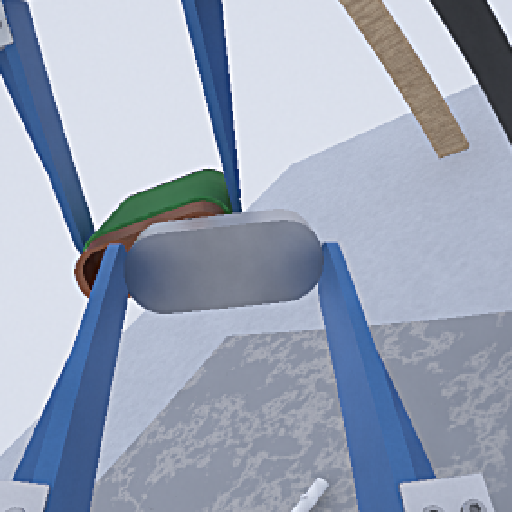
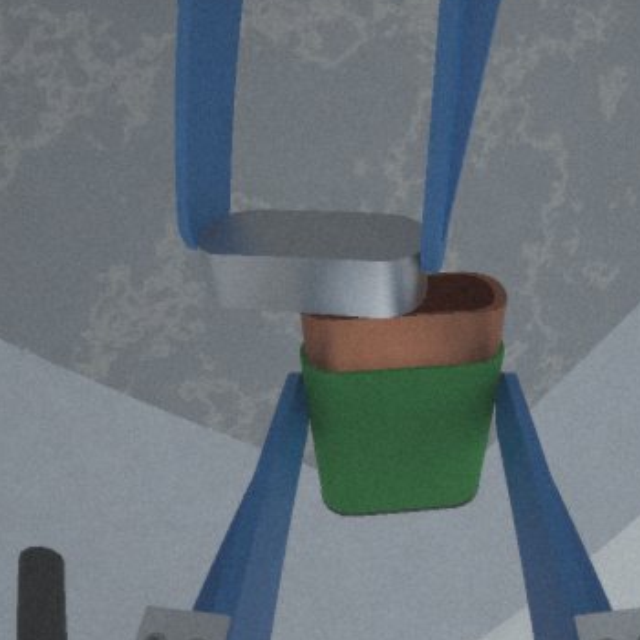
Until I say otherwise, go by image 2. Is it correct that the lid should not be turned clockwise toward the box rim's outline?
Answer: Yes
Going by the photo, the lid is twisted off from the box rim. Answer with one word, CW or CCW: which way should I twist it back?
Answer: CCW
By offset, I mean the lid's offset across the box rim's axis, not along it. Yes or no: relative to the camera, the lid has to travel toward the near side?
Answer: Yes
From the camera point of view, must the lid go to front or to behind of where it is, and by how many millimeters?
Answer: To front, 5.4 mm
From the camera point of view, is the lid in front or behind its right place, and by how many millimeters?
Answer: Behind, 5.4 mm
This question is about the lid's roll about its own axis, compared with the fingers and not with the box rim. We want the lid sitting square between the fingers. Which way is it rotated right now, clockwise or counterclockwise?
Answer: Right now it's rotated counterclockwise, by 6°.
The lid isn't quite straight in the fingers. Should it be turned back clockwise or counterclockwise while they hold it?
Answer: It should be turned back clockwise, 6 degrees.
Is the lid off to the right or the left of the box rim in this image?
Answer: The left
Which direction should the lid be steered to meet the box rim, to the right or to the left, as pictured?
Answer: It should be steered to the right.
